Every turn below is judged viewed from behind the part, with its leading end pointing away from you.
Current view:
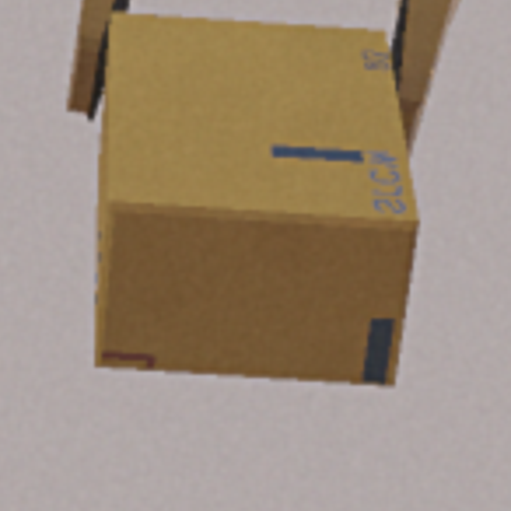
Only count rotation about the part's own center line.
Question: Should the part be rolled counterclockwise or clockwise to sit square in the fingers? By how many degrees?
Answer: 4° counterclockwise
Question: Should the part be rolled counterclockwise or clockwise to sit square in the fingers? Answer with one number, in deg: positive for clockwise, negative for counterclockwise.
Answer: -4
